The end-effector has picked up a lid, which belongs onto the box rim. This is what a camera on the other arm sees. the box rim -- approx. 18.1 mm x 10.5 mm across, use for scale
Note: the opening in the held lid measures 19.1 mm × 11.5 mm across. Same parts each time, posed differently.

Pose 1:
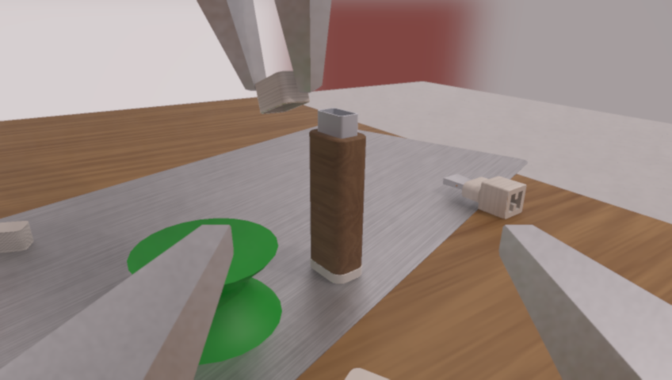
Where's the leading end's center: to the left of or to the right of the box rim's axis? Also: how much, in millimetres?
left, 22.7 mm
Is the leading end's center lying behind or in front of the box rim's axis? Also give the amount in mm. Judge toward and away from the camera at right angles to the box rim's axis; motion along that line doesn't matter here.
in front, 15.9 mm
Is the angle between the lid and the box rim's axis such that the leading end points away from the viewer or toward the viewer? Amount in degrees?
toward, 19°
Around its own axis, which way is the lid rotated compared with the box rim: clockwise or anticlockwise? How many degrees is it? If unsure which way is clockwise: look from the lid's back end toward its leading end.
anticlockwise, 3°
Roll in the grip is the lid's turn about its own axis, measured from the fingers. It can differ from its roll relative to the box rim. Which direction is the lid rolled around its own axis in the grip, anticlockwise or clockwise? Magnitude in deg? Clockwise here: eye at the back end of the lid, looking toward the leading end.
clockwise, 16°
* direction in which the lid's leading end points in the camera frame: [0.18, 0.98, 0.05]

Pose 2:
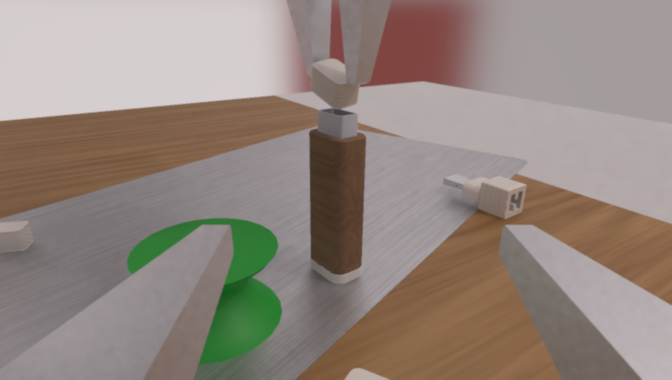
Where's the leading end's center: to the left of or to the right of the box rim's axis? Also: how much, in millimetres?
left, 1.8 mm
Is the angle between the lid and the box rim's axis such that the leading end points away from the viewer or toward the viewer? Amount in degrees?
away, 21°
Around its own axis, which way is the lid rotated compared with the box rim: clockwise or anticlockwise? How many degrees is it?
clockwise, 1°
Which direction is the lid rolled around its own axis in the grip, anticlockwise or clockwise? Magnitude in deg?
clockwise, 2°
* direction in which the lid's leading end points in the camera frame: [-0.09, 0.73, 0.67]

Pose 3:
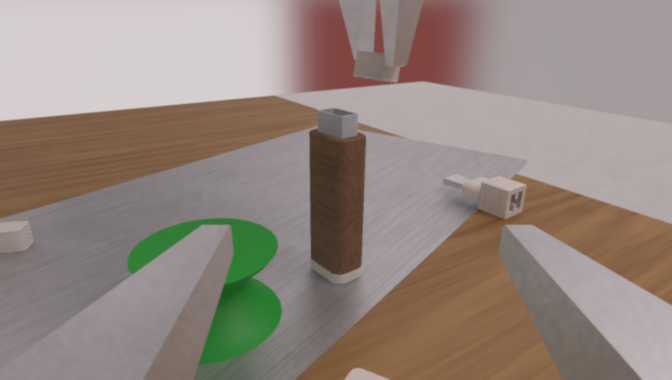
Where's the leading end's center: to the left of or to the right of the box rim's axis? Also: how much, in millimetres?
right, 17.3 mm
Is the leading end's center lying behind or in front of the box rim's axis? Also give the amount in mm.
behind, 25.6 mm
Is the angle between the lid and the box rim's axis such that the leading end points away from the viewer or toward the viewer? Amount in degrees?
toward, 5°
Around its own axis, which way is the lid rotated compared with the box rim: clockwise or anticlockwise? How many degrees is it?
0°
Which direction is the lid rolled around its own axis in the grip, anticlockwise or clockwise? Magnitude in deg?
anticlockwise, 9°
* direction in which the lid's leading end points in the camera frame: [-0.13, 0.95, 0.28]

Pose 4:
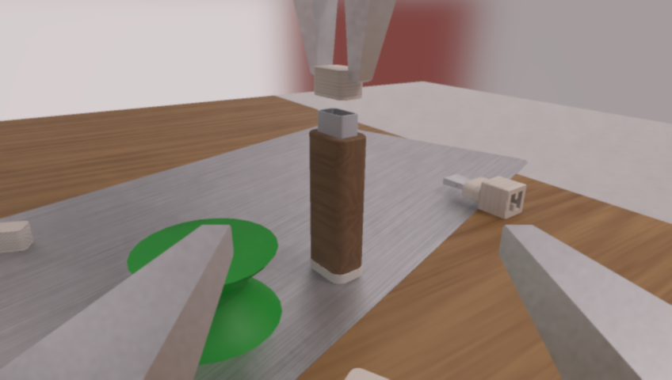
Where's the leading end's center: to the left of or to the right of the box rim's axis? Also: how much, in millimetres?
0.0 mm
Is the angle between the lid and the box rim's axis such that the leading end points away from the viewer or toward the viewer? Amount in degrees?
0°
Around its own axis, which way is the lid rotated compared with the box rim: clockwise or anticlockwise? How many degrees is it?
0°
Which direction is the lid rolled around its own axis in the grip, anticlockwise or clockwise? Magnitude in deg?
0°
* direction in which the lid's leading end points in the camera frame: [-0.01, 0.93, 0.37]

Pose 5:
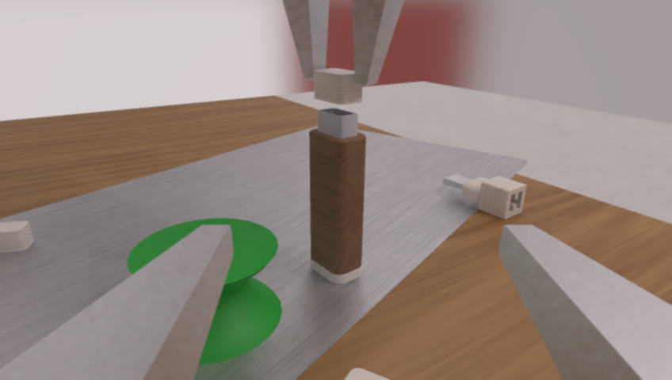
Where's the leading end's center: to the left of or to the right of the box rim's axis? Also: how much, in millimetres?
0.0 mm
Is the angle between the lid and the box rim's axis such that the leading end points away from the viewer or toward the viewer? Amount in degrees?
0°
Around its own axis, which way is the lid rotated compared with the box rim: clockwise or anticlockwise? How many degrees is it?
0°
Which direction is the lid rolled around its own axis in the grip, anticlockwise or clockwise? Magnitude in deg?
clockwise, 14°
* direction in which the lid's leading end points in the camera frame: [-0.01, 0.93, 0.37]

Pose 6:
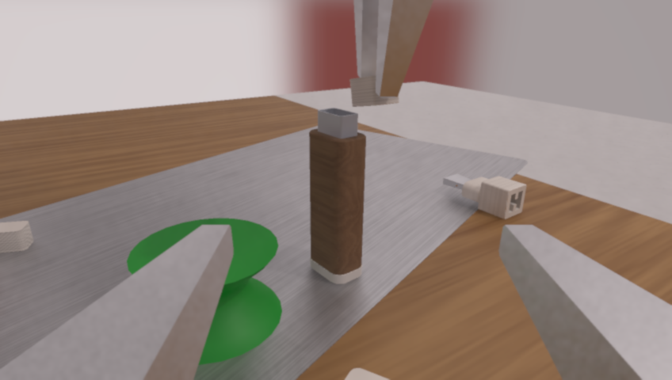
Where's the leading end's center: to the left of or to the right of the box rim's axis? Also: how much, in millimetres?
right, 16.8 mm
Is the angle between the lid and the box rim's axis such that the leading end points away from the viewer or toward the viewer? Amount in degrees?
toward, 9°
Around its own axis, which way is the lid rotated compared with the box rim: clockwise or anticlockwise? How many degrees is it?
clockwise, 7°
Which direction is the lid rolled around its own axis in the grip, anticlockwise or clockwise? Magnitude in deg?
anticlockwise, 20°
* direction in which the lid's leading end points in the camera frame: [0.10, 0.97, 0.21]

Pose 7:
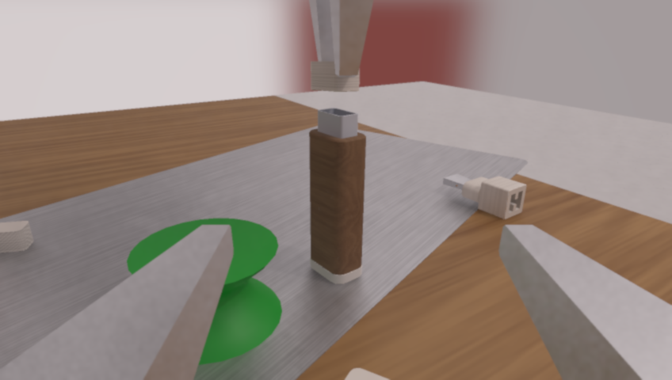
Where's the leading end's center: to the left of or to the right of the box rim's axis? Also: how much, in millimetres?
left, 1.4 mm
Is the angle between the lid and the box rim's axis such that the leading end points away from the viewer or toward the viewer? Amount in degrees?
toward, 6°
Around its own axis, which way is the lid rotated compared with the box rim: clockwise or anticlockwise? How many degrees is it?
anticlockwise, 1°
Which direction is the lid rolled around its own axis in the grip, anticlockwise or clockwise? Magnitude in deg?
anticlockwise, 24°
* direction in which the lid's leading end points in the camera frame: [-0.01, 0.96, 0.27]

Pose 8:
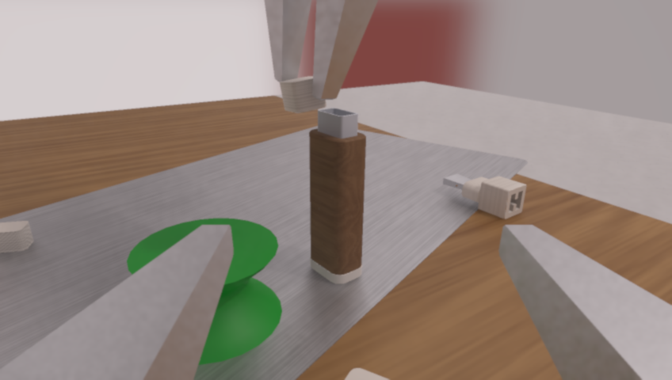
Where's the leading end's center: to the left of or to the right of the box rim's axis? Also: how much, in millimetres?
left, 14.2 mm
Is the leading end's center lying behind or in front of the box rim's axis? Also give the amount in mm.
in front, 9.5 mm
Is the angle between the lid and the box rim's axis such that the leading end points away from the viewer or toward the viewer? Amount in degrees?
toward, 4°
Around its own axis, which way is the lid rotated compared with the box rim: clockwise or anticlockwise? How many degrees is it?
clockwise, 15°
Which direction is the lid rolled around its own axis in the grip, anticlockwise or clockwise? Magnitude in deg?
clockwise, 14°
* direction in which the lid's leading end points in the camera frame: [0.16, 0.94, 0.31]
